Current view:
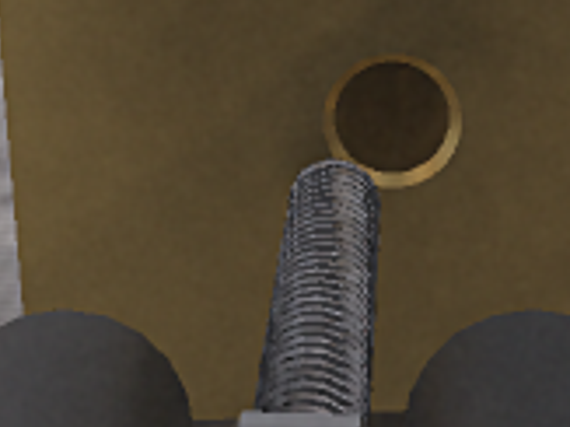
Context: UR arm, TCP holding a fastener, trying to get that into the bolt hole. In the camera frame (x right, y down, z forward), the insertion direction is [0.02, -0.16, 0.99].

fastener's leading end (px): (334, 200)
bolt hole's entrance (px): (392, 120)
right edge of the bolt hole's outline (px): (450, 118)
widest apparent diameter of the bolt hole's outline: 116 px
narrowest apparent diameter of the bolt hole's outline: 111 px
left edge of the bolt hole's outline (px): (334, 123)
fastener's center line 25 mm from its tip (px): (314, 385)
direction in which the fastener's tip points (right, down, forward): [0.06, -0.22, 0.97]
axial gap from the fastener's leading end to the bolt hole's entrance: 2 mm
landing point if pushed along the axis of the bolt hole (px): (335, 188)
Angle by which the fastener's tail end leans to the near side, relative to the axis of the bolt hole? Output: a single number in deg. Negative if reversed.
-4
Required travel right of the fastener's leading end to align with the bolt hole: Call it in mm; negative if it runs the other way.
+4
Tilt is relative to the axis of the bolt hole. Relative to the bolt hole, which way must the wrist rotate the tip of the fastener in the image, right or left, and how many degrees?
Left, 2 degrees
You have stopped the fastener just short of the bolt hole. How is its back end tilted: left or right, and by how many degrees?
Left, 2°
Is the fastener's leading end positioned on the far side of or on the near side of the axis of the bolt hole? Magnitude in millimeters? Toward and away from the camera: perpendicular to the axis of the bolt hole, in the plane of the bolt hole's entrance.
far side, 4 mm
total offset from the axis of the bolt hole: 6 mm
